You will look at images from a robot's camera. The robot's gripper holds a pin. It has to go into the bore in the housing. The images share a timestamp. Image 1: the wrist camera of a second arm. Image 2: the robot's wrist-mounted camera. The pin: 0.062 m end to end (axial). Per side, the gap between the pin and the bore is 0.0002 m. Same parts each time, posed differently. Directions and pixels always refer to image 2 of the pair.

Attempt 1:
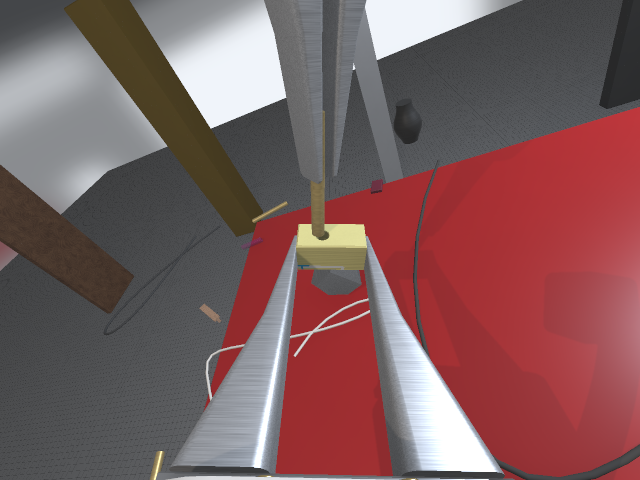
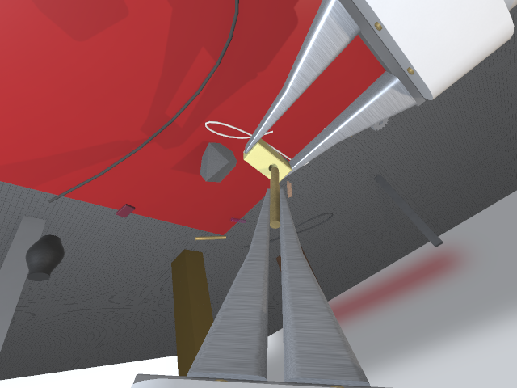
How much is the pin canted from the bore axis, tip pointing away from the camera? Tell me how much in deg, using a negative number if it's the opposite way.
-5
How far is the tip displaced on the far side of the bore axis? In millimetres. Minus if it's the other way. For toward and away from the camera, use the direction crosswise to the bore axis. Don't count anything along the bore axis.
+2
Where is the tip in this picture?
(274, 170)

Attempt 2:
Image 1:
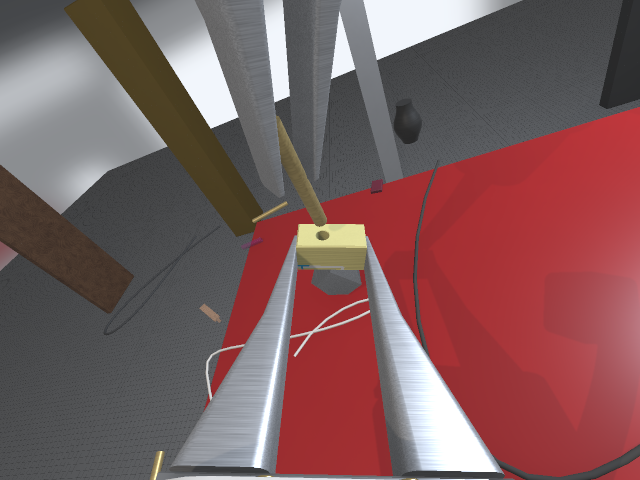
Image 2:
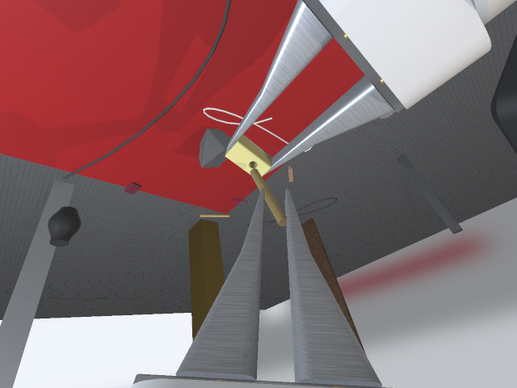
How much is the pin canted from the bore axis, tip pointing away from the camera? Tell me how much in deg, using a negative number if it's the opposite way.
+3
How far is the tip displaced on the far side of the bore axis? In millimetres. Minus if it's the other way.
0
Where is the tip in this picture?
(254, 172)

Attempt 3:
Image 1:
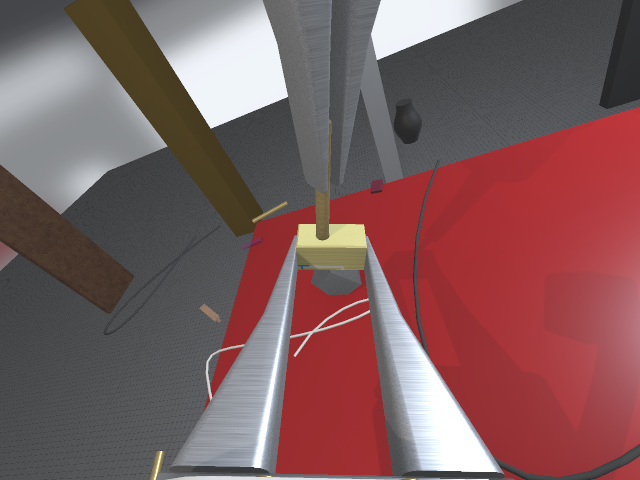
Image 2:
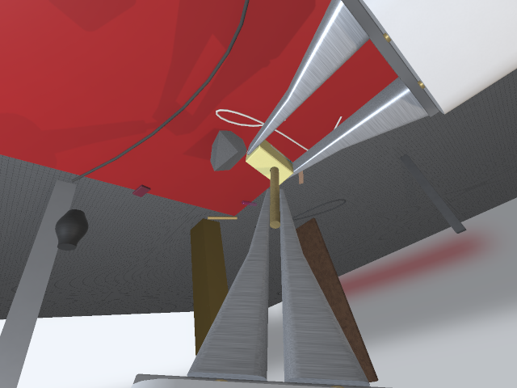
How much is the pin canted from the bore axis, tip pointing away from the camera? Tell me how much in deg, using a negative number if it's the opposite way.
0
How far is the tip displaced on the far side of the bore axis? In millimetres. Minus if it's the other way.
0
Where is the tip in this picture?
(274, 170)

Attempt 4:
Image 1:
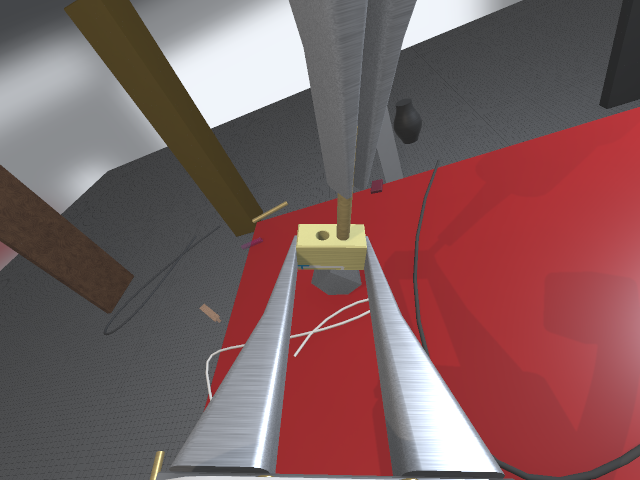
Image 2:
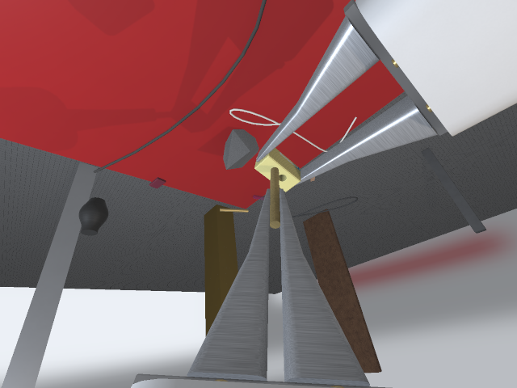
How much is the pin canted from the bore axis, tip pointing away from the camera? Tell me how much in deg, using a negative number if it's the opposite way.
+3
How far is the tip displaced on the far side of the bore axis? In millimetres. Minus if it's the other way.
-9
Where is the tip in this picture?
(274, 170)

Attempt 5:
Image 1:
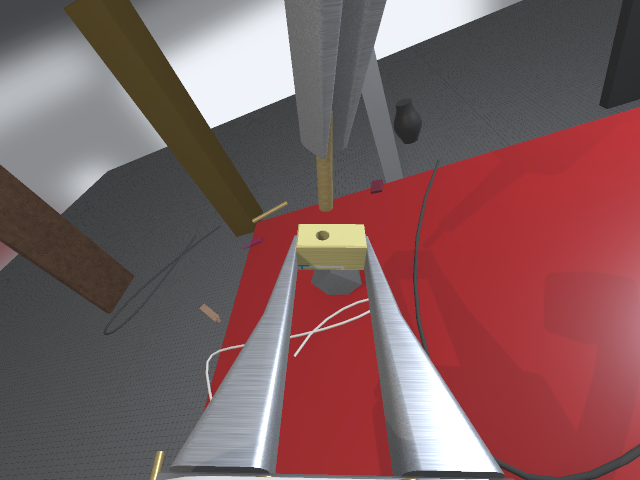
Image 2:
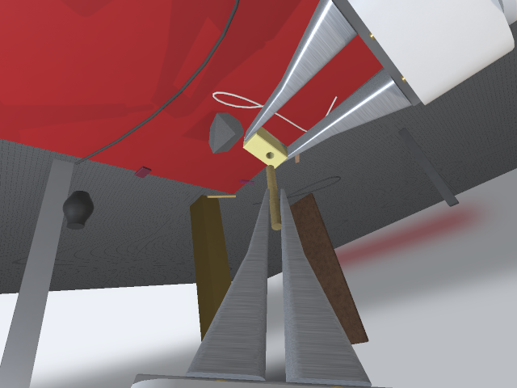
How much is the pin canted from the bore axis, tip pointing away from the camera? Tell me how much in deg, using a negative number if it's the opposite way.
+2
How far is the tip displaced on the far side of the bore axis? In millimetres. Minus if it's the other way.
-2
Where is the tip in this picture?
(270, 168)
